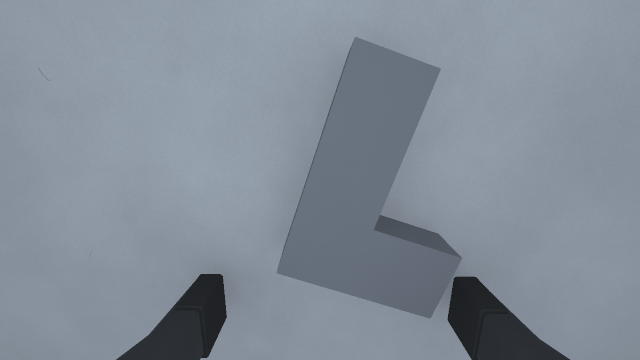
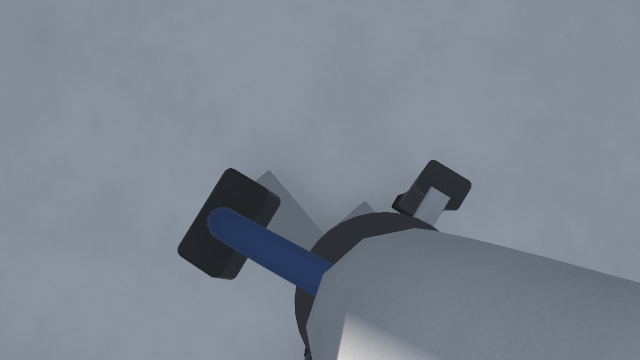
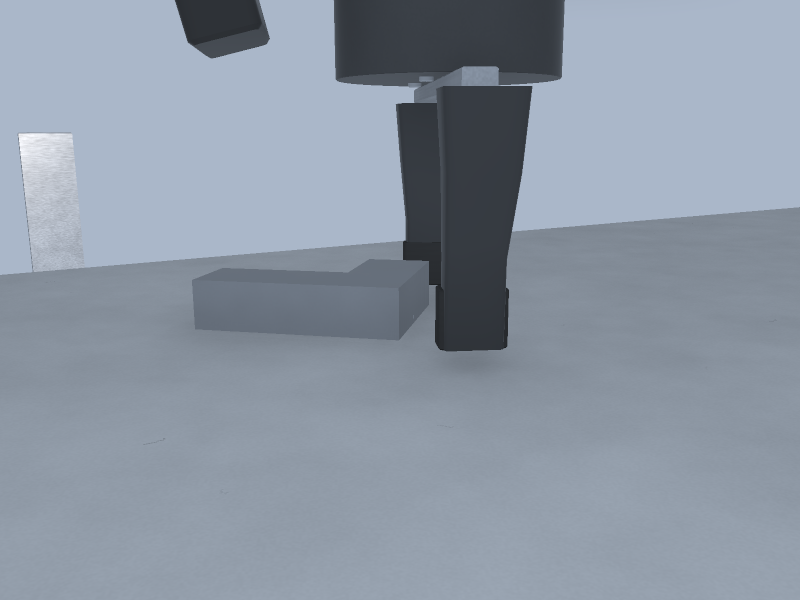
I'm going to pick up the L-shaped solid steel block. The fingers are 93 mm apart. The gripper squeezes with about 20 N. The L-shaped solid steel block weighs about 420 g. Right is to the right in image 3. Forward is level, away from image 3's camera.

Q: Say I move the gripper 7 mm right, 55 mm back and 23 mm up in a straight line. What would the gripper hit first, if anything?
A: The L-shaped solid steel block
